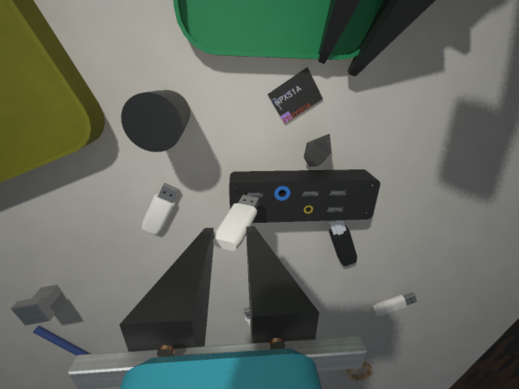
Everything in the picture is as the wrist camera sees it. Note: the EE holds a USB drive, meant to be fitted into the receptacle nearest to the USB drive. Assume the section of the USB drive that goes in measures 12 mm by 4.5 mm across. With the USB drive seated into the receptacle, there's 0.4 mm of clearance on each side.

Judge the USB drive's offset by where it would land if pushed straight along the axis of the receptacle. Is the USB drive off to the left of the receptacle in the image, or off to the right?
It's off to the left.
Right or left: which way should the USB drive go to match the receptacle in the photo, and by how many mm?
Right, 2.3 mm
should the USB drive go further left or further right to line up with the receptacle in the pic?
further right
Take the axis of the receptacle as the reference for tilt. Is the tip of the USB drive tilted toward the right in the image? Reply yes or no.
yes
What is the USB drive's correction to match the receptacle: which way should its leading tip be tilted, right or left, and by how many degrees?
Left, 23 degrees
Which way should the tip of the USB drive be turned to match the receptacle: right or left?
Left
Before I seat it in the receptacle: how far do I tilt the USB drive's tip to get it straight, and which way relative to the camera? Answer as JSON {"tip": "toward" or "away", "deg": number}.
{"tip": "away", "deg": 8}
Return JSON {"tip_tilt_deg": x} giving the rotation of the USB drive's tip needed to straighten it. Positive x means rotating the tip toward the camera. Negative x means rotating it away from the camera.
{"tip_tilt_deg": -8}
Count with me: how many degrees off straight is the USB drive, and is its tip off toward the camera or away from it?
8 degrees, toward the camera.
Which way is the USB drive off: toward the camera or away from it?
Toward the camera, 2.4 mm.
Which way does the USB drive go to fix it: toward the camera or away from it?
Away from the camera, 2.4 mm.
